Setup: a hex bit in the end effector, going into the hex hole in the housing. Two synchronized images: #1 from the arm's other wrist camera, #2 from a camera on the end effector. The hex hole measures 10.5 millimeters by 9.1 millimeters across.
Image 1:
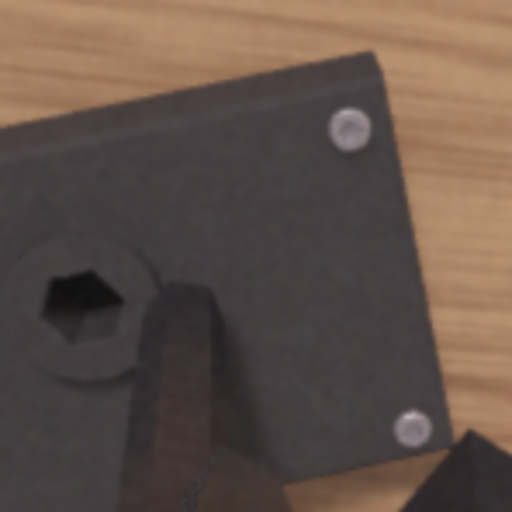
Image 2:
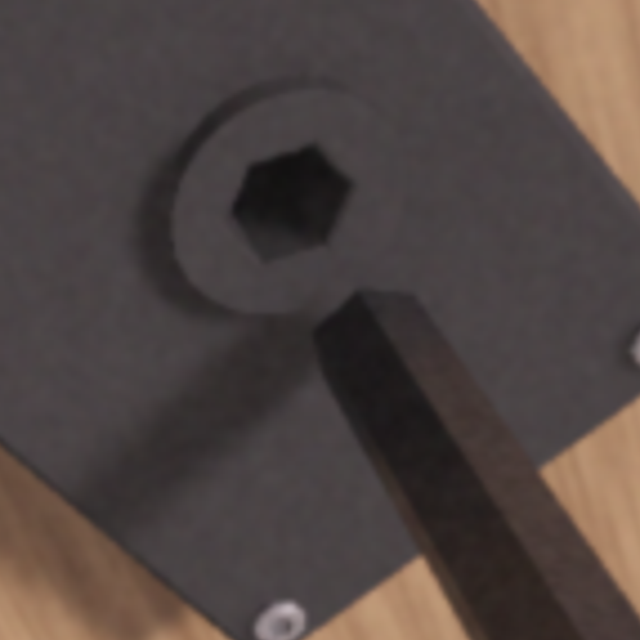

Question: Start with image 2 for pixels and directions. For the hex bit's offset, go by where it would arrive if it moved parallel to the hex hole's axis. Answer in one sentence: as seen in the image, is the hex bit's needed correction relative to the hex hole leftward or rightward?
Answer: Its needed correction is leftward.
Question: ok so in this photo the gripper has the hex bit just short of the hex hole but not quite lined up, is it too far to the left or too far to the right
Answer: too far to the right
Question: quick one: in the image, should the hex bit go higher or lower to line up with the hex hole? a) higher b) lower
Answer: a
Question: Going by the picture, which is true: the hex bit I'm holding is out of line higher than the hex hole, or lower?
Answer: lower
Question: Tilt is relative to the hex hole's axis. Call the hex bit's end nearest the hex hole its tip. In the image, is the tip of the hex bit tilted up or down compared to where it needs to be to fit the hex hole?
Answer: up
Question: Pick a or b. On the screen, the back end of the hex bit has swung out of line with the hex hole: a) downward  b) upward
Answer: a
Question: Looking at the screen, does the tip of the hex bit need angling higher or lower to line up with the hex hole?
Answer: Lower
